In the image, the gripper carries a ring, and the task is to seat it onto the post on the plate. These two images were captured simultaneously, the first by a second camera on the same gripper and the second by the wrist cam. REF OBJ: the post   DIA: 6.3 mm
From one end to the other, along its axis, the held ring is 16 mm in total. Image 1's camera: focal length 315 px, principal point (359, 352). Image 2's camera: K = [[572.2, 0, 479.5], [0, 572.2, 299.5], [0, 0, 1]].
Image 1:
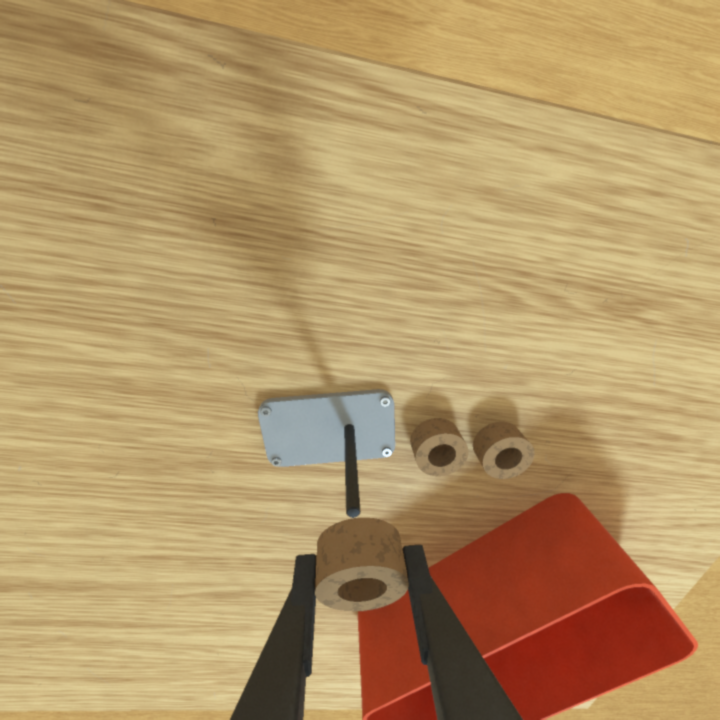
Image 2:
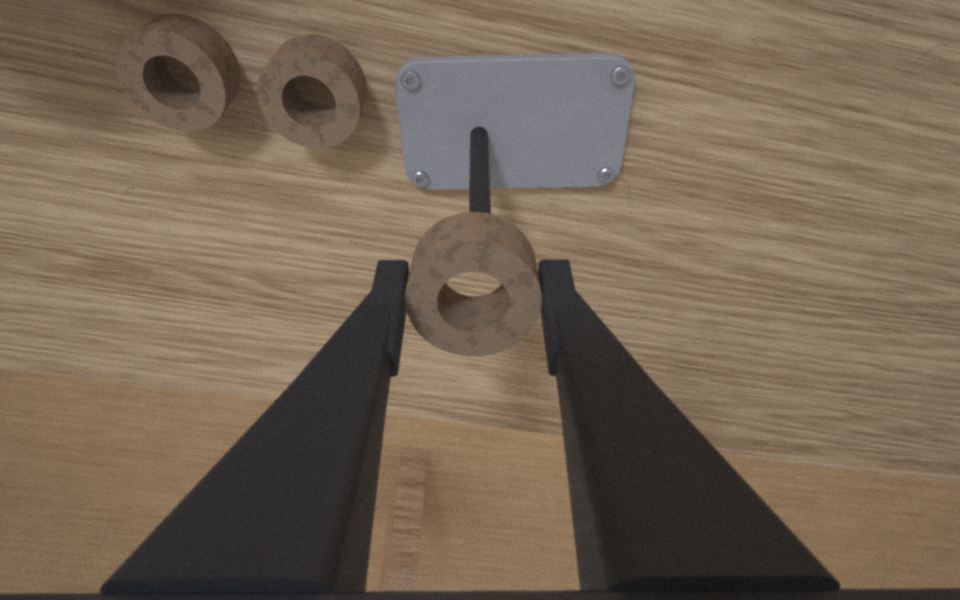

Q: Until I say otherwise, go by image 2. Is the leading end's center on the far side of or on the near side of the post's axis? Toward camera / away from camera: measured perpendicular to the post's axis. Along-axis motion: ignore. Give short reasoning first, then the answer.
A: Image 2: leading end at (474, 268), post at (480, 233)
Image 1: leading end at (358, 541), post at (353, 513)
Let g be the gap along the axis, d the offset away from image 2's camera, and s the offset to the right in image 2
s ≈ -1.6 mm
In image 2 it looks 8.7 mm out along the axis: 0.57 g + 0.82 d + 0.01 s = 8.7
In image 1 it looks 9.6 mm out along the axis: 0.76 g - 0.65 d + 0.01 s = 9.6
Solving: g = 13.6 mm, d = 1.2 mm
Answer: far side

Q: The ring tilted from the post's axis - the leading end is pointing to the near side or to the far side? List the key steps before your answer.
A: Leading end at (474, 268)
10 mm back along its center line: (473, 289)
If it were straight, that would be at (474, 294)
The difference has a component of 4.6 px to the near side
At about 3.19 px/mm, that's 4.6 / 3.19 = 1.4 mm
Its tail end leans asin(1.4 / 10) = 8° that way, so its leading end points to the far side
Answer: far side
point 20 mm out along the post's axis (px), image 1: (355, 560)
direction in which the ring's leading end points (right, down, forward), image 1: [-0.08, -0.51, 0.86]
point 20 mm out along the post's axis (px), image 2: (480, 281)
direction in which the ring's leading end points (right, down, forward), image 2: [0.01, -0.55, 0.84]
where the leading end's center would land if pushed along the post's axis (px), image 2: (474, 236)
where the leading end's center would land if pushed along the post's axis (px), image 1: (357, 511)
